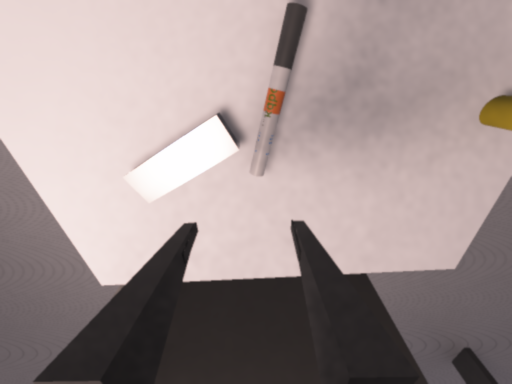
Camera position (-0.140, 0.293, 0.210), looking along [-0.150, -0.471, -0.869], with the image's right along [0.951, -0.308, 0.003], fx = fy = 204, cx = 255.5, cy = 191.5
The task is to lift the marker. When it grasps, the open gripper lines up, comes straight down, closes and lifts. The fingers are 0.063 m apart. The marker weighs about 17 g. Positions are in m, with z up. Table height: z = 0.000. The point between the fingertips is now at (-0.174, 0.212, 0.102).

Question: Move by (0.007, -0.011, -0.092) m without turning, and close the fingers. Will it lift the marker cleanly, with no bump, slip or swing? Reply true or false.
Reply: false

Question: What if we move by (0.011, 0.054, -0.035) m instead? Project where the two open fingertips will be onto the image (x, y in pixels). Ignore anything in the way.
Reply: (189, 132) and (280, 130)

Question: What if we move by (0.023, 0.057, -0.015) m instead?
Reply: (196, 128) and (302, 125)
